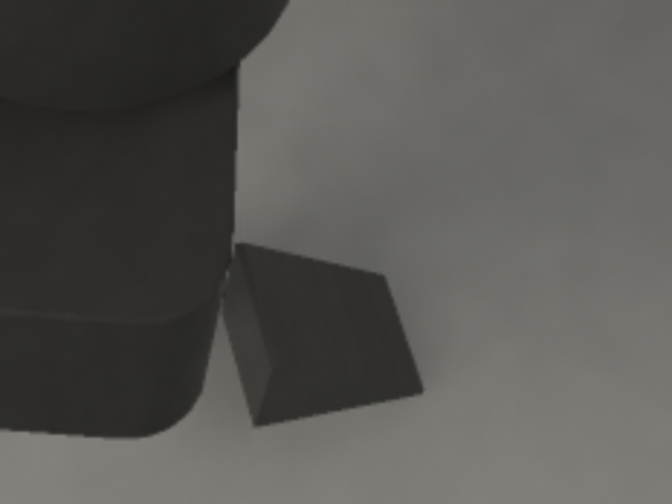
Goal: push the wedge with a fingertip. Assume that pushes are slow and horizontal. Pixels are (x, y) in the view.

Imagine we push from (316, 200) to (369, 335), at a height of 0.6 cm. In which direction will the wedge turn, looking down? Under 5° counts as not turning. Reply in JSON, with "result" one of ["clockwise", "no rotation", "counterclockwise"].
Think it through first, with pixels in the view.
In the view, it goes mostly down.
The center of mass is at (303, 335). Projected to the push's height, it's at (300, 346).
The push's line passes right of the center of mass.
Pushing down, right of the center of mass, turns it clockwise.
Answer: {"result": "clockwise"}
